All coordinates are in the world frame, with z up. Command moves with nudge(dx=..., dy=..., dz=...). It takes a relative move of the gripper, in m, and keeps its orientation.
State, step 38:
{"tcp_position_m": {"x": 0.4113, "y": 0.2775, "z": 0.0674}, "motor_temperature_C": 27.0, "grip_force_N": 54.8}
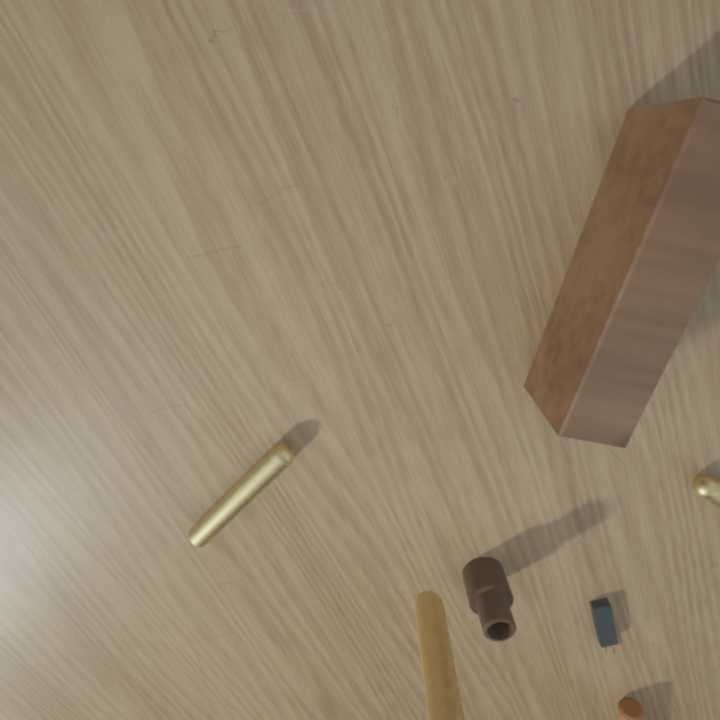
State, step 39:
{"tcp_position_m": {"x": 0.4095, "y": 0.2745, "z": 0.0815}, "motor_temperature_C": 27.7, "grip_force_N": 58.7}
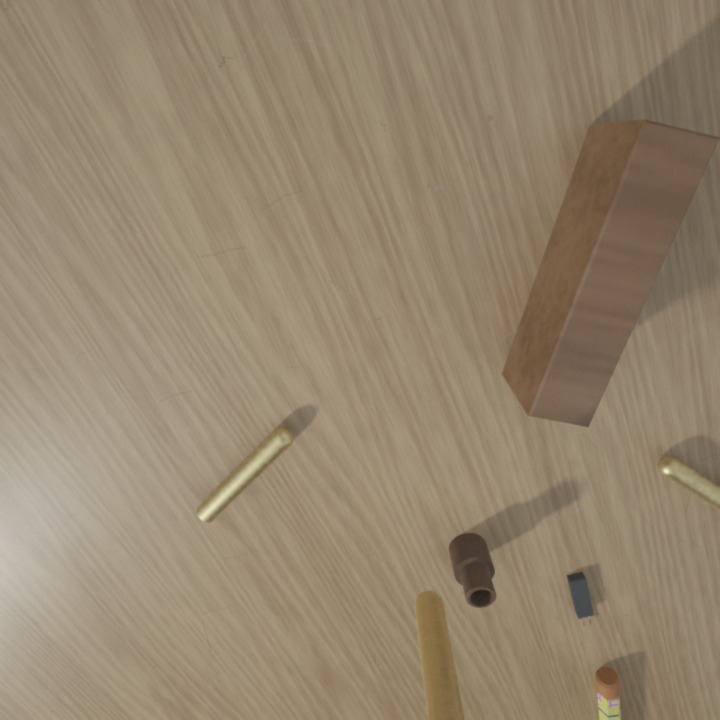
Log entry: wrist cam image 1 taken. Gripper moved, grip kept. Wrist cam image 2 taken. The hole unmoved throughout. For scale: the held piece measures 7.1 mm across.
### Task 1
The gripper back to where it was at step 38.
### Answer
nudge(dx=0.0018, dy=0.0030, dz=-0.0141)
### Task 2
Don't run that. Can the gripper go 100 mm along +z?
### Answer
nudge(dx=0.0000, dy=0.0000, dz=0.1000)
